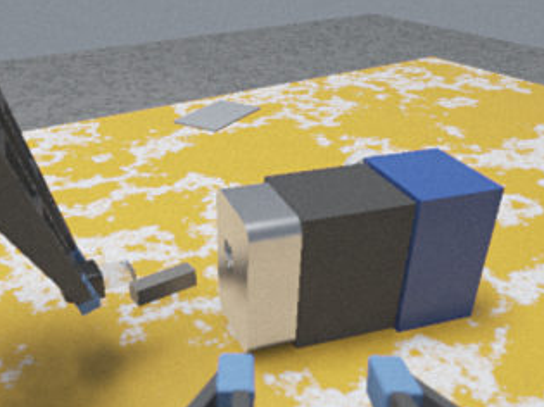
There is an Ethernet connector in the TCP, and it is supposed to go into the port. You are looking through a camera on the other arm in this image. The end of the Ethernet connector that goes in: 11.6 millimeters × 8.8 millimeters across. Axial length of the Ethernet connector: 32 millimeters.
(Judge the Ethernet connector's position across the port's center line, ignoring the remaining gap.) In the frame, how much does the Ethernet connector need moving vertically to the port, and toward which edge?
1.6 mm, toward the top edge
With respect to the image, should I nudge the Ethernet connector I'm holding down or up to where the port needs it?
up
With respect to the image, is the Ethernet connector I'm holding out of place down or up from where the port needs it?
down
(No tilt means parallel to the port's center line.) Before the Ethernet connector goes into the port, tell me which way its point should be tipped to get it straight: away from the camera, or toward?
Toward
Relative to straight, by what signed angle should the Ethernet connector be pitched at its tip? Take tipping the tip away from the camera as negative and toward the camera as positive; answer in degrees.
+9°
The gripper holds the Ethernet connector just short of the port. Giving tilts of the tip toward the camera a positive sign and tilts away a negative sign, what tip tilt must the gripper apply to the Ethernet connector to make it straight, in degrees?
+9°
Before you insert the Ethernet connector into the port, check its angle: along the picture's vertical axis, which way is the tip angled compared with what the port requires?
Up
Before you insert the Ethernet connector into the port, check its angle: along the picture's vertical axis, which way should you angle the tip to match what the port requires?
Down
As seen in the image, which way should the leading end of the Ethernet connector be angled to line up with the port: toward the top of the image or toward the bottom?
bottom
